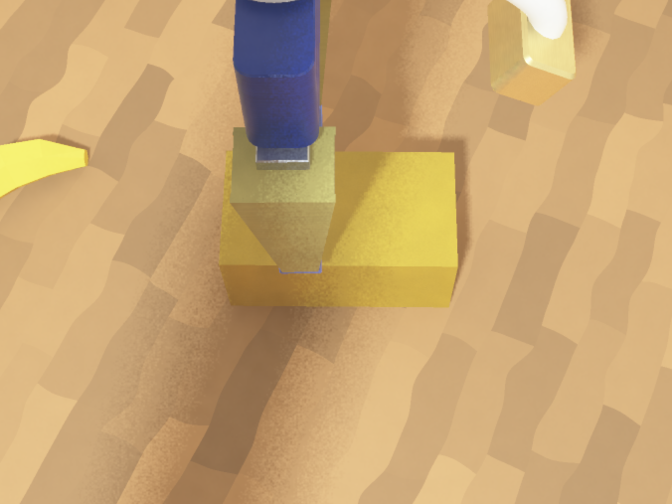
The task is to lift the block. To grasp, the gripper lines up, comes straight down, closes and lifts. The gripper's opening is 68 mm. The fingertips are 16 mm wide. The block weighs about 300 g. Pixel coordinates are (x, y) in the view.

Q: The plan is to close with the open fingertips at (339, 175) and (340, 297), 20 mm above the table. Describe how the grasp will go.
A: It's held firmly, and lifts cleanly.
